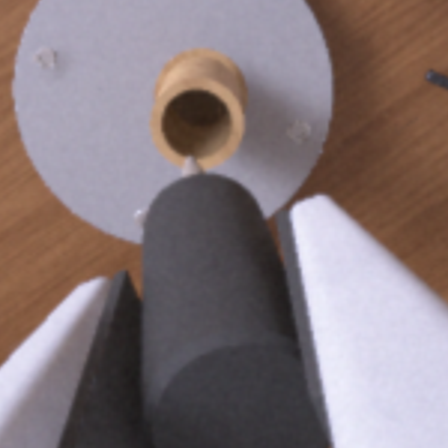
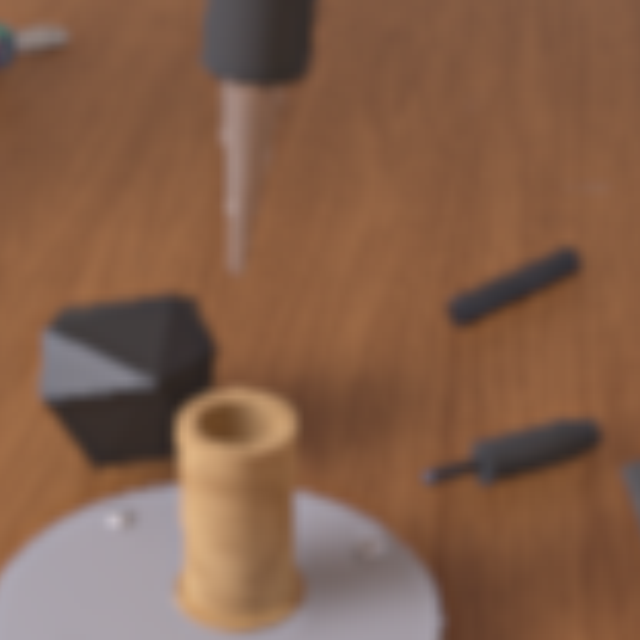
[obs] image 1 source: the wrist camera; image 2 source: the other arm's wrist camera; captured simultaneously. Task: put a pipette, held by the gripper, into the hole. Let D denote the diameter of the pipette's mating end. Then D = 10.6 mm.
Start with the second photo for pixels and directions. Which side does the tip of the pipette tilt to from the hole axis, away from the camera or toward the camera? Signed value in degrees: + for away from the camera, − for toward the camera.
-2
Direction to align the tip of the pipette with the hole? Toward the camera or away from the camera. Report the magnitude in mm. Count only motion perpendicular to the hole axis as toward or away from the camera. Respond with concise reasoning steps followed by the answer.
Tip at (238, 272), hole at (237, 421)
Gap along the axis ≈ 30.5 mm
Pushed straight in, it lands at (240, 423)
Its miss has a component of 1.9 px toward the camera
Scale that way ≈ 2.97 px/mm
Offset = 1.9 / 2.97 = 0.6 mm
=> Away, 0.6 mm
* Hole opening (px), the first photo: (196, 124)
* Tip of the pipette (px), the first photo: (190, 161)
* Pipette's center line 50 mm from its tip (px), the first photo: (211, 268)
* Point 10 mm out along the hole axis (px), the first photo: (195, 134)
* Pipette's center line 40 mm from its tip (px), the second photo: (257, 47)
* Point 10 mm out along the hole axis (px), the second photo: (236, 373)
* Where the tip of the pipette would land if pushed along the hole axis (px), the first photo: (196, 127)
